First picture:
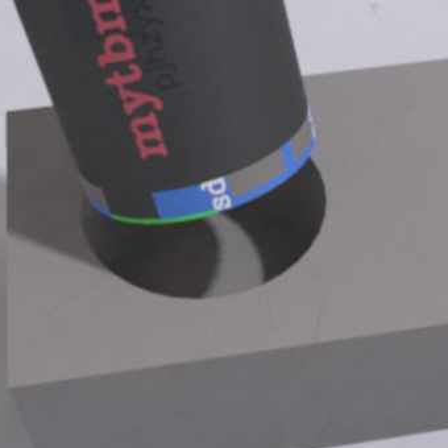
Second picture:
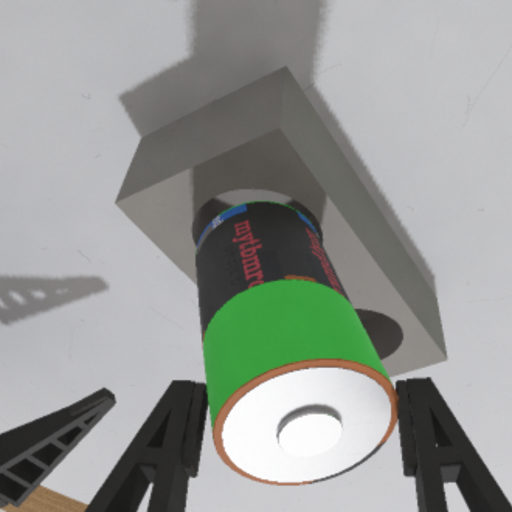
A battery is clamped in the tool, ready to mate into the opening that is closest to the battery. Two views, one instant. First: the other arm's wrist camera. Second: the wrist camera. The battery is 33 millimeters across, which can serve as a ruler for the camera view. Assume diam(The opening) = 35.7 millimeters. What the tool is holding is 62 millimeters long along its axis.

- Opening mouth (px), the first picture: (204, 201)
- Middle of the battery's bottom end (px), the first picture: (201, 162)
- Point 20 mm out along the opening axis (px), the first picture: (190, 97)
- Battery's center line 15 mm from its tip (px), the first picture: (171, 63)
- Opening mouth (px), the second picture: (256, 238)
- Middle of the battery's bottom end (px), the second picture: (258, 257)
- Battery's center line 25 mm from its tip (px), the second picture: (273, 313)
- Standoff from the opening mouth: 7.0 mm
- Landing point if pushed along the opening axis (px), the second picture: (260, 238)
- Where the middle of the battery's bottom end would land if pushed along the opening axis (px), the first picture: (206, 196)

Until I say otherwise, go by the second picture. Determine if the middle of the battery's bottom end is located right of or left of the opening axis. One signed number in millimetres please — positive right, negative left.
1.0

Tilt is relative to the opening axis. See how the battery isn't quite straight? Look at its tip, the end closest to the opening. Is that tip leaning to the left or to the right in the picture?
Left

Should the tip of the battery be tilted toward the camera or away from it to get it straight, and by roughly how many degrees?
Toward the camera, 19°

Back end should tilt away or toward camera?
away
